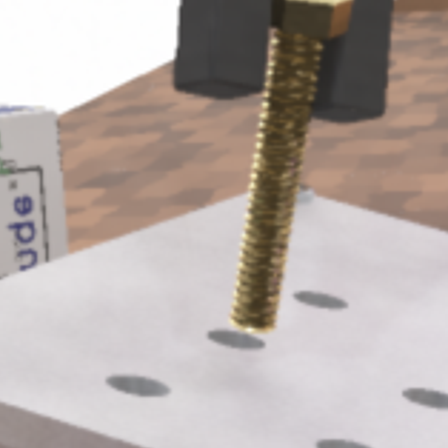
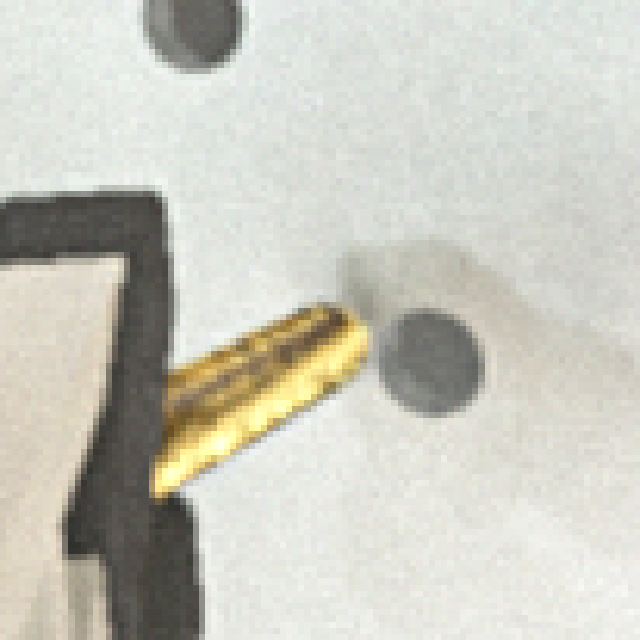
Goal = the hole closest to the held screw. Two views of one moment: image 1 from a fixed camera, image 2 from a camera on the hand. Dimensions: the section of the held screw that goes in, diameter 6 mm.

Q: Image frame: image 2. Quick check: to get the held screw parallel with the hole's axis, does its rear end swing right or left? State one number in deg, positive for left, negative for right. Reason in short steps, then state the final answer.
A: Tip at (326, 345)
20 mm back along its center line: (189, 419)
If it were straight, that would be at (203, 438)
The difference has a component of 13.4 px left
At about 16.81 px/mm, that's 13.4 / 16.81 = 0.8 mm
Its rear end leans asin(0.8 / 20) = 2° that way, so its tip points right
Answer: -2
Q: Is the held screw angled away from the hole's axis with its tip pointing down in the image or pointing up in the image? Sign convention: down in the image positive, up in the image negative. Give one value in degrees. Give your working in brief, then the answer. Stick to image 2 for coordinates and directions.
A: Tip at (326, 345)
20 mm back along its center line: (189, 419)
If it were straight, that would be at (203, 438)
The difference has a component of 17.8 px up in the image
At about 17.19 px/mm, that's 17.8 / 17.19 = 1.0 mm
Its rear end leans asin(1.0 / 20) = 3° that way, so its tip points down in the image
Answer: 3
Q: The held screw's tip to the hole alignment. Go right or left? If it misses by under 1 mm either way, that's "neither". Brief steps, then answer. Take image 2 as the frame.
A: Tip at (326, 345), hole at (429, 363)
Gap along the axis ≈ 3.7 mm
Pushed straight in, it lands at (346, 330)
Its miss has a component of 84.2 px left
Scale that way ≈ 14.6 px/mm
Offset = 84.2 / 14.6 = 5.8 mm
Answer: Right
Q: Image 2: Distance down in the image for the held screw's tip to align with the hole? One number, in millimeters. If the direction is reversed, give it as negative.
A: 1.7
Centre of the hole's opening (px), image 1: (236, 339)
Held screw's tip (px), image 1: (252, 325)
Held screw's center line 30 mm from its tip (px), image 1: (291, 78)
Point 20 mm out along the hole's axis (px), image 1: (265, 179)
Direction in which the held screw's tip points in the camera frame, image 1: [-0.15, 0.87, 0.46]
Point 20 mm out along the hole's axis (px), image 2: (324, 459)
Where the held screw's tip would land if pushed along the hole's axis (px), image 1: (246, 355)
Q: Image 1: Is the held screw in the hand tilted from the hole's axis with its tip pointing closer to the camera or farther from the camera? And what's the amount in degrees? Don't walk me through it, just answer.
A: Farther, 4°
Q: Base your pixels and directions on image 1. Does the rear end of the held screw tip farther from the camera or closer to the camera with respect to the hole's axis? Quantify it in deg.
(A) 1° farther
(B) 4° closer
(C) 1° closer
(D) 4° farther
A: B
